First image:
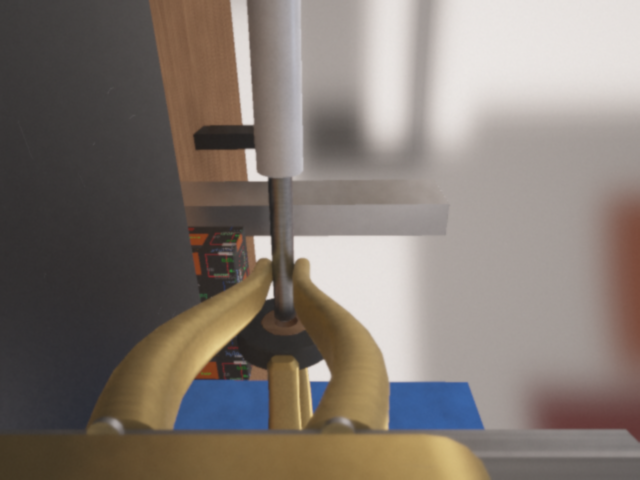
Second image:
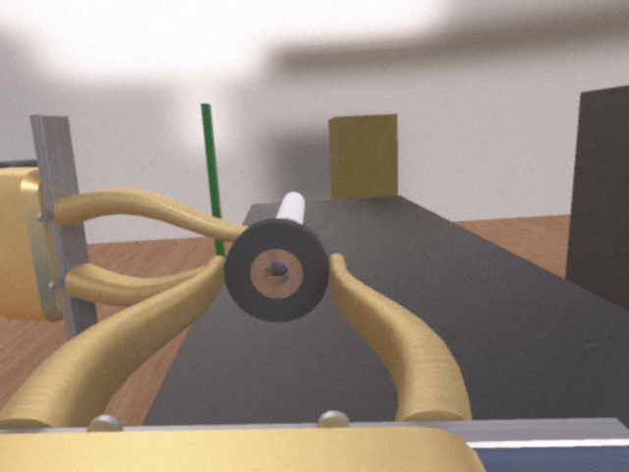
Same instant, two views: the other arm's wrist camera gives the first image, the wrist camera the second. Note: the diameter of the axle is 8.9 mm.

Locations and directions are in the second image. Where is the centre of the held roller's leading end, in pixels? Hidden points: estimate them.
(278, 266)
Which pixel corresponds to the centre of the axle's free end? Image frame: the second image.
(278, 266)
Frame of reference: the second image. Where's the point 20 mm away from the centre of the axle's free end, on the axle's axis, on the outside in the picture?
(274, 282)
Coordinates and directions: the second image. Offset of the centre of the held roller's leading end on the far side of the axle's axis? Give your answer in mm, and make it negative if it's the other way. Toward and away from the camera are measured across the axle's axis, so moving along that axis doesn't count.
-0.3
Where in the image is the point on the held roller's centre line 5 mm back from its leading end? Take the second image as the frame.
(277, 270)
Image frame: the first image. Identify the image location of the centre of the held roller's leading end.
(285, 320)
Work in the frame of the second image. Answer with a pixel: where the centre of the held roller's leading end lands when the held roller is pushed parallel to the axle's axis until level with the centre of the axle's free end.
(278, 265)
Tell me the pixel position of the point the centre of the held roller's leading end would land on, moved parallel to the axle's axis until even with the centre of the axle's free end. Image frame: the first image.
(285, 317)
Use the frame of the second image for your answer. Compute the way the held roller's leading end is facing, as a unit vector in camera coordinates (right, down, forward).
[-0.01, -0.24, 0.97]
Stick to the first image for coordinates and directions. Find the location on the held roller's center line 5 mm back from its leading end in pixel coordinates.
(286, 330)
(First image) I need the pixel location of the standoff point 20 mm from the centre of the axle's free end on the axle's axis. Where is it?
(286, 356)
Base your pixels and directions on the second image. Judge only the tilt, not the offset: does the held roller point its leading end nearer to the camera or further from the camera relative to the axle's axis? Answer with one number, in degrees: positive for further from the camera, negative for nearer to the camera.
0
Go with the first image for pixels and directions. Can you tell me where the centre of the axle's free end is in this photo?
(285, 317)
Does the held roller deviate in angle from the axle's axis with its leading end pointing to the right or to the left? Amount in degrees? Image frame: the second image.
0 degrees
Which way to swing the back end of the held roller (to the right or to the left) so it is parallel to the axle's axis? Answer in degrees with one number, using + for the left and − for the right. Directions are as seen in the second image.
0
